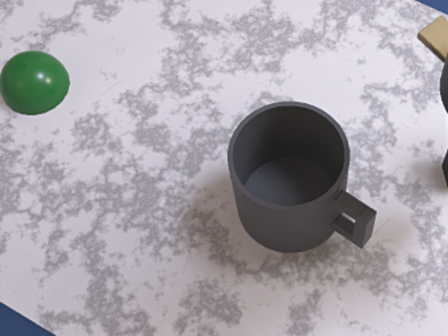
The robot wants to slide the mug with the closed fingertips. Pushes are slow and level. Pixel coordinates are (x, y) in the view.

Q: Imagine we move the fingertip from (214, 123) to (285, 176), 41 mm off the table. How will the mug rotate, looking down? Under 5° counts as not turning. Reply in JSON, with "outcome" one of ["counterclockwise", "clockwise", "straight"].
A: {"outcome": "straight"}
